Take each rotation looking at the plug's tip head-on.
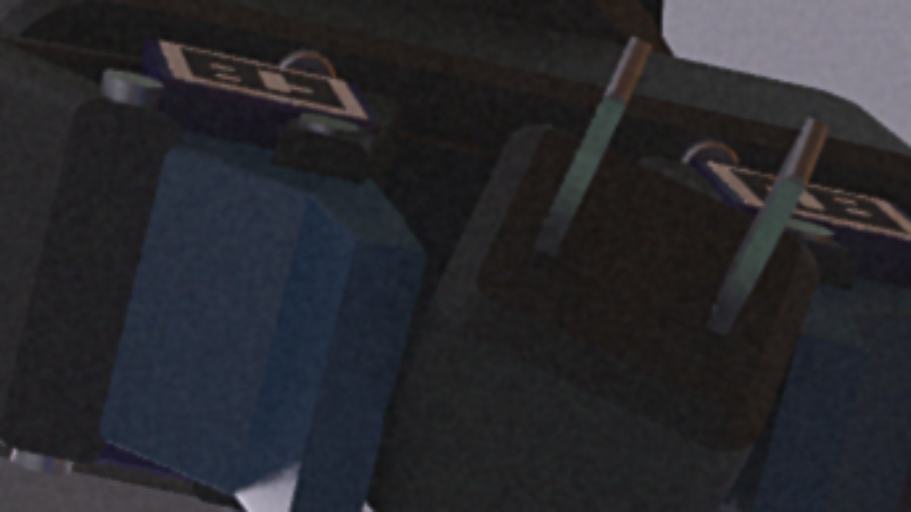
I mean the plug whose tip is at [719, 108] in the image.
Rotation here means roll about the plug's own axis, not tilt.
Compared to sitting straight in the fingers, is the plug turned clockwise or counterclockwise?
Clockwise
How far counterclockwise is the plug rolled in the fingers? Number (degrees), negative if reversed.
-17.3
